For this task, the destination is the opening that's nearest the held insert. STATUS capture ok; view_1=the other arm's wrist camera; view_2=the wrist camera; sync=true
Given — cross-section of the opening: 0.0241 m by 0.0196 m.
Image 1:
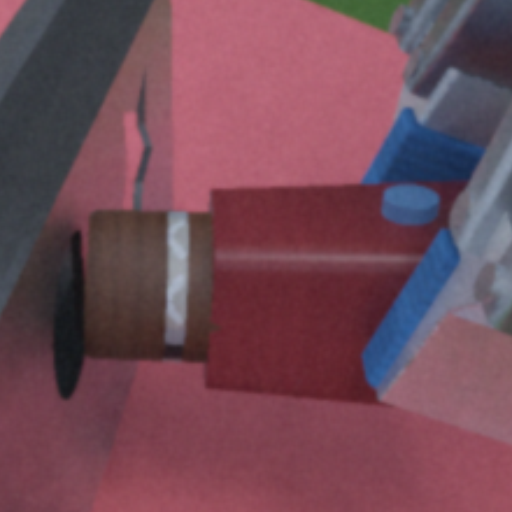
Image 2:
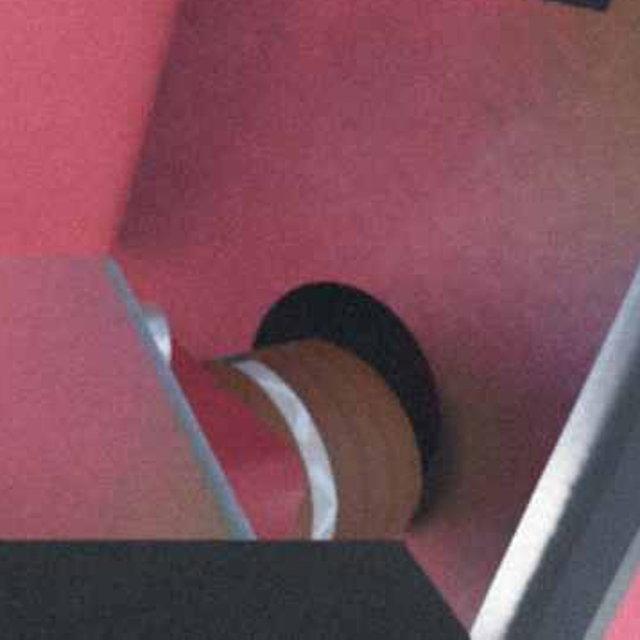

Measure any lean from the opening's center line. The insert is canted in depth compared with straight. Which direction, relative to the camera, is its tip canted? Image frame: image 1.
Toward the camera

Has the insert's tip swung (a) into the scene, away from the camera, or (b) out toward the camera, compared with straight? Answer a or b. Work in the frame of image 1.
b

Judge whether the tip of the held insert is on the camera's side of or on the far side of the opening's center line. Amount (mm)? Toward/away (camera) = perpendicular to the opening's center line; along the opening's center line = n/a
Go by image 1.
far side, 0.8 mm

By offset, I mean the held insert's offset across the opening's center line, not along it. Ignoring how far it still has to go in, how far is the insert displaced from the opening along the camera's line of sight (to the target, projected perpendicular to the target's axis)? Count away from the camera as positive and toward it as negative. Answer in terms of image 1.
+0.8 mm

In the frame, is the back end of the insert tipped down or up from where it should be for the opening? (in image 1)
up

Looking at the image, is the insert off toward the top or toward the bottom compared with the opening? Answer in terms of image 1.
It's off toward the top of the image.

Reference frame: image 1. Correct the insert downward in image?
Yes

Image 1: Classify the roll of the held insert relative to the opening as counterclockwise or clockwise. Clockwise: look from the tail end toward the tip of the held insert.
clockwise
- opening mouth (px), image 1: [73, 315]
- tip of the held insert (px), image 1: [87, 284]
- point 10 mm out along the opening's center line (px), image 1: [143, 320]
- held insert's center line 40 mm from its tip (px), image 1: [375, 293]
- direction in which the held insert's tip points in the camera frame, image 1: [-1.00, -0.03, 0.06]
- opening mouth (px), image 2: [334, 392]
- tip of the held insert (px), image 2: [340, 437]
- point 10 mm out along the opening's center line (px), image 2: [266, 400]
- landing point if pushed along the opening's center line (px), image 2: [350, 435]
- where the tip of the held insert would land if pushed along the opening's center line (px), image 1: [77, 283]

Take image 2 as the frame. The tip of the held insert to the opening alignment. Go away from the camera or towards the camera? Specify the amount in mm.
away, 0.6 mm

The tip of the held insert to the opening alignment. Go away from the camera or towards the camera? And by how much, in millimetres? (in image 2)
away, 0.6 mm
